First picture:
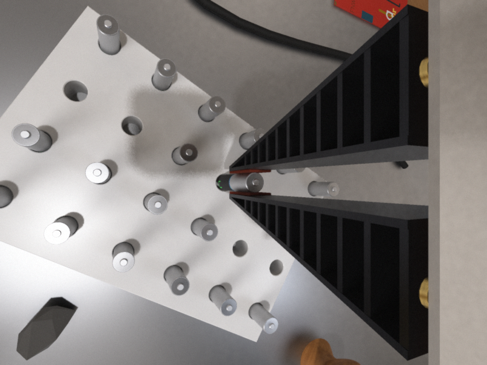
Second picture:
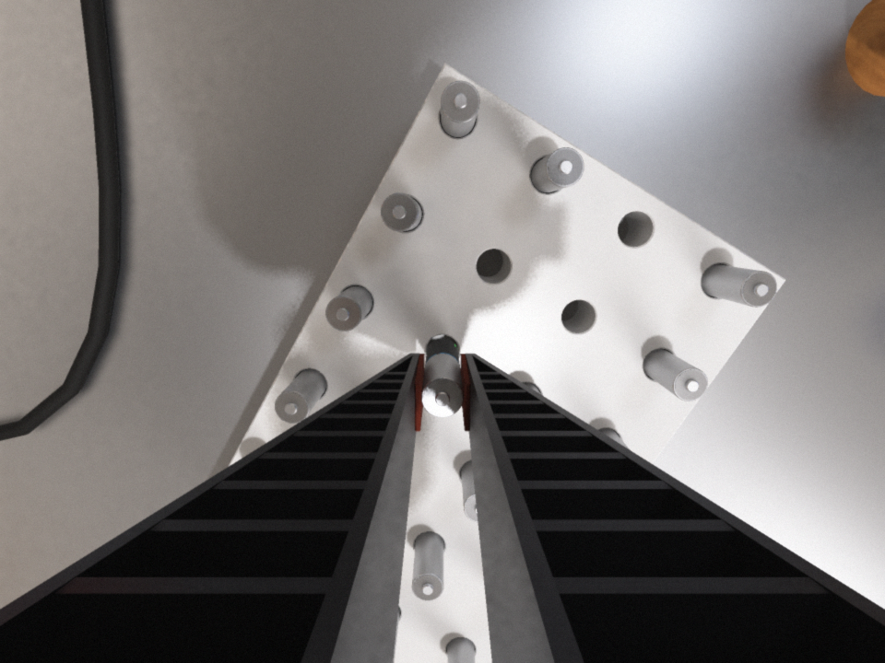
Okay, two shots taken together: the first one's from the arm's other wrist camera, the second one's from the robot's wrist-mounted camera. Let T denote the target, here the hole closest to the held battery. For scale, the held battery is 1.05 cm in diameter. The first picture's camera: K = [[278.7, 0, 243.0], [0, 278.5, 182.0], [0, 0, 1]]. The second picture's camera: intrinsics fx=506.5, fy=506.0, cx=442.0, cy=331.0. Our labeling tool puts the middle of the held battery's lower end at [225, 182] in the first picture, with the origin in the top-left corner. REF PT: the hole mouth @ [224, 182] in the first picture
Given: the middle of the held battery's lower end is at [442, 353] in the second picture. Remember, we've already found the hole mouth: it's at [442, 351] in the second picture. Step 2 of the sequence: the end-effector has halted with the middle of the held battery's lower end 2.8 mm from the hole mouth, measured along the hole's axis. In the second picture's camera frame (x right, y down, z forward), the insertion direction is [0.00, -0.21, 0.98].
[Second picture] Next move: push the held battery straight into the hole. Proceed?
Yes. It's lined up and straight, so push it straight in.
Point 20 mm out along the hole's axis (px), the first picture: [235, 182]
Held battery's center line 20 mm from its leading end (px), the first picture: [237, 182]
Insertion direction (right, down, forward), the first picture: [-0.40, 0.00, 0.92]
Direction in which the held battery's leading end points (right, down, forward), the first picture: [-0.40, 0.00, 0.92]
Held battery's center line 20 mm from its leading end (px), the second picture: [442, 370]
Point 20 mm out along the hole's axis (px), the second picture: [442, 368]
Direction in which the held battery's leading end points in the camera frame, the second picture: [0.00, -0.21, 0.98]
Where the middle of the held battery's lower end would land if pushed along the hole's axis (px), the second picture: [442, 351]
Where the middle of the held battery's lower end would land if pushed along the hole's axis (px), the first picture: [224, 182]
